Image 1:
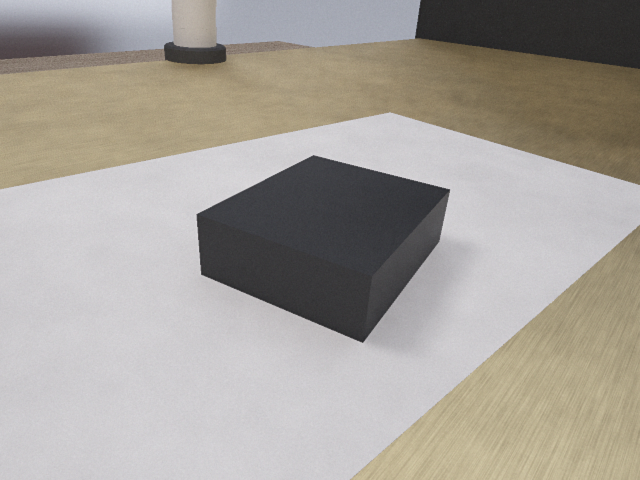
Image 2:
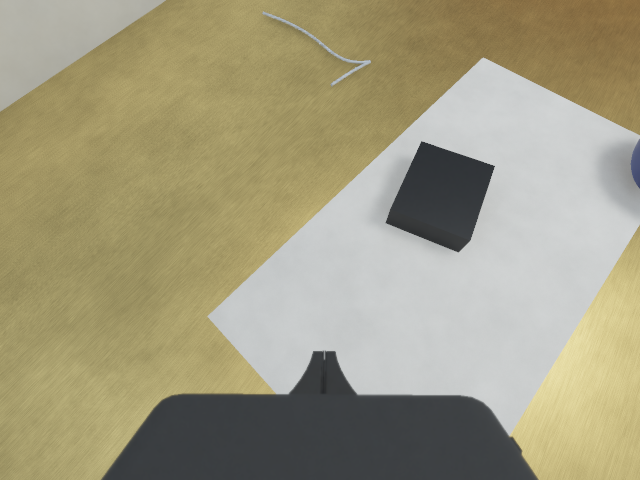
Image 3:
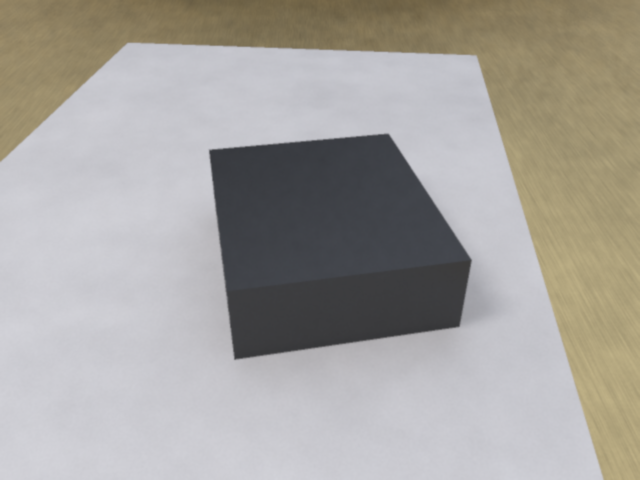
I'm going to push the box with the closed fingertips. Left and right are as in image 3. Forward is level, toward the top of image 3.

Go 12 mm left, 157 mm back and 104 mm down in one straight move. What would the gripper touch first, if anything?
Nothing
